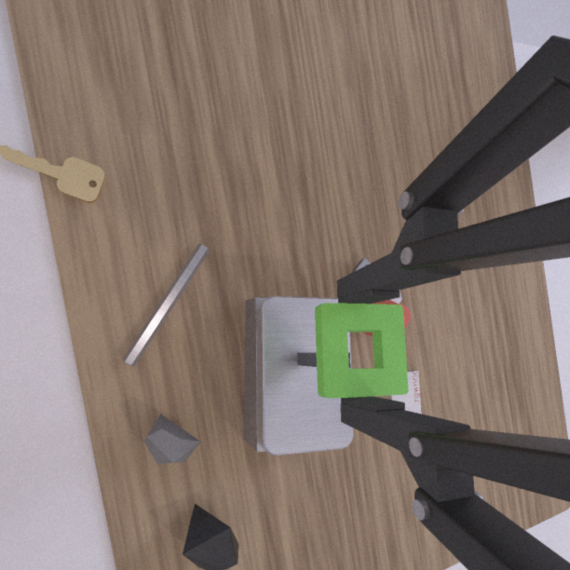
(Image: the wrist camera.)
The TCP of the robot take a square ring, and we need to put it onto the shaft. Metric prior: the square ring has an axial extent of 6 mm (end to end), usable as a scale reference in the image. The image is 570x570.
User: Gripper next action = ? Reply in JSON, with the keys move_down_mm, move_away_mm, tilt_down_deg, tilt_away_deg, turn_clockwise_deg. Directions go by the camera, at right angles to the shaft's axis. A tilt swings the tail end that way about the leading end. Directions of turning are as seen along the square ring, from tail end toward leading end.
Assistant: {"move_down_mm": 4.3, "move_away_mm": 3.7, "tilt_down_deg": 2, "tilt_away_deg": 3, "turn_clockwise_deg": 0}
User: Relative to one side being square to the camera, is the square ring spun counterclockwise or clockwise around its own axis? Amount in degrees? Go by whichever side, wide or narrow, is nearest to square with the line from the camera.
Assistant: 3.5 degrees clockwise
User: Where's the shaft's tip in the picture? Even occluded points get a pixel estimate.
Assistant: (343, 360)
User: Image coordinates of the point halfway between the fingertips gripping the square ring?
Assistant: (352, 349)
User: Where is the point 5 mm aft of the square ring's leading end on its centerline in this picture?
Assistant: (363, 349)
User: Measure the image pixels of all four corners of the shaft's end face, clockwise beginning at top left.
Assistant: (335, 352), (350, 352), (350, 368), (336, 368)
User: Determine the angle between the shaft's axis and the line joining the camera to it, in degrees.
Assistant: 29.1
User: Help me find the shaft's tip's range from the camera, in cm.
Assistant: 16.1 cm
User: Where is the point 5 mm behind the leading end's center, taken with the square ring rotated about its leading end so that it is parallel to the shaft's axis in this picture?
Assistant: (364, 349)
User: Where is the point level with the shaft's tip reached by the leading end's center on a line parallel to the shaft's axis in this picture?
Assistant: (335, 350)
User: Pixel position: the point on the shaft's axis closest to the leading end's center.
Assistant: (365, 361)
